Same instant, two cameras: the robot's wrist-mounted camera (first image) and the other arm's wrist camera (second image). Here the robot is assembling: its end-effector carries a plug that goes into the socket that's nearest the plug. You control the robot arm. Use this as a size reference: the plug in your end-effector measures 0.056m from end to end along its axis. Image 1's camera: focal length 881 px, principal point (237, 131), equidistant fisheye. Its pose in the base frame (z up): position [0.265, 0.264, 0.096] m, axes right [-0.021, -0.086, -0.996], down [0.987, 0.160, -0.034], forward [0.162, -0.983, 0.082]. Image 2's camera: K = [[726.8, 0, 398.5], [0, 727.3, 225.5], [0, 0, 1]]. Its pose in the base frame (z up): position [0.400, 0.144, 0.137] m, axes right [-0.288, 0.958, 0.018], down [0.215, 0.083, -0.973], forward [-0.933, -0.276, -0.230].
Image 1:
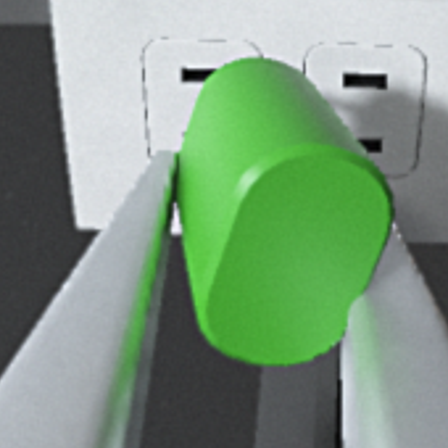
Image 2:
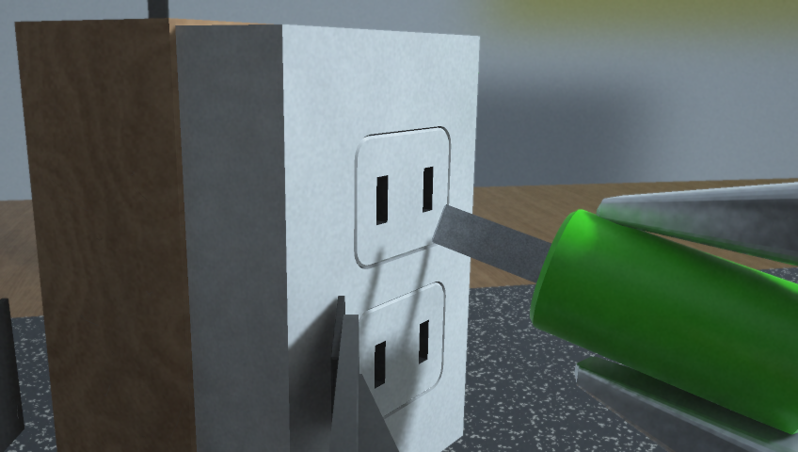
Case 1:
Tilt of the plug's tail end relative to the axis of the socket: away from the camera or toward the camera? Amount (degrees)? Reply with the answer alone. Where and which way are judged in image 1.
toward, 12 degrees

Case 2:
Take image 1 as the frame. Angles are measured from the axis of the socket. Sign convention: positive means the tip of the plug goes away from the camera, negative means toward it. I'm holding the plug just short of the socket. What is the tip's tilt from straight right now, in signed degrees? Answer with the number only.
12

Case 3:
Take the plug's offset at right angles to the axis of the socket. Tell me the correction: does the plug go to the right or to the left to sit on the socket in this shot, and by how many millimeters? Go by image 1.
To the left, 4.1 millimeters

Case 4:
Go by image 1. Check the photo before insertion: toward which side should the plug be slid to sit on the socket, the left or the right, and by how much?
The left, 4.1 mm

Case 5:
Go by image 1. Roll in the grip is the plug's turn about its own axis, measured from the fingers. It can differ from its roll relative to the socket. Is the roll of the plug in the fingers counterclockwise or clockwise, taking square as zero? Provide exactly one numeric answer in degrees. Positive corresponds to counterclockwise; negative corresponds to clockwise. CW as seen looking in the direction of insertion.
-16

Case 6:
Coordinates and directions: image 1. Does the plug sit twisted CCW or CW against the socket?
It sits twisted 19° CW.

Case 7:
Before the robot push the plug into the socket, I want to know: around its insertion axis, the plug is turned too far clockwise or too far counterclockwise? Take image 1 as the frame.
Too far clockwise

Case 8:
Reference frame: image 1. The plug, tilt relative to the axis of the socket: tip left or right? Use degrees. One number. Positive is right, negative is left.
-11

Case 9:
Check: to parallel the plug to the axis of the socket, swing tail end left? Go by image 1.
yes

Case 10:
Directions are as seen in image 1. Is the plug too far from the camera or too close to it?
Too close to the camera, by 4.9 mm.

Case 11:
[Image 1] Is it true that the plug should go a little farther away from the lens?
Yes
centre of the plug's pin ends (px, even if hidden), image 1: (228, 106)
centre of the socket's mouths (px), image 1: (203, 108)
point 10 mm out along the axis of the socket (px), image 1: (196, 136)
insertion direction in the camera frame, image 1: [0.09, -0.49, 0.87]
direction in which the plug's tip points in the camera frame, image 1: [-0.14, -0.33, 0.93]
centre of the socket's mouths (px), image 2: (406, 194)
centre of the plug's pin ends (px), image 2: (450, 226)
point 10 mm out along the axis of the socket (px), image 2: (457, 202)
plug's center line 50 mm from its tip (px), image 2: (769, 348)
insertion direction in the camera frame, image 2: [-0.80, -0.15, 0.58]
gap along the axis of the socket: 6.4 mm
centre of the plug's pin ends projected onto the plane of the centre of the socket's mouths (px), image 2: (419, 221)
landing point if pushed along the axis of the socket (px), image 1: (232, 89)
